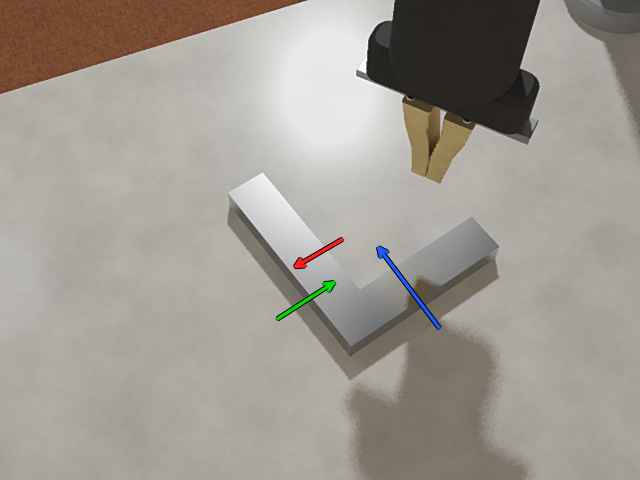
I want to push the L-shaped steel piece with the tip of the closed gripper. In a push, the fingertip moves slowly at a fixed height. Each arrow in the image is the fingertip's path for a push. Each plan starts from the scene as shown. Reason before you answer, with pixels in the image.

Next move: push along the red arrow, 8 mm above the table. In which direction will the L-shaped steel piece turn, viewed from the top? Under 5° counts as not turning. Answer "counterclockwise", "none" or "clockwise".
Center of mass: (354, 266)
Path: (341, 239) to (295, 266)
Looking along the push, its line passes 22 mm right of the center of mass.
Pushing on the right turns it counterclockwise.
Answer: counterclockwise

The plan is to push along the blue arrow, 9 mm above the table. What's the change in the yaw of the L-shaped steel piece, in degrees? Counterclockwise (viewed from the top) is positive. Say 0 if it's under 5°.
Center of mass: (354, 266)
Path: (439, 327) to (378, 248)
Looking along the push, its line passes 21 mm right of the center of mass.
Pushing on the right turns it counterclockwise.
Answer: 22
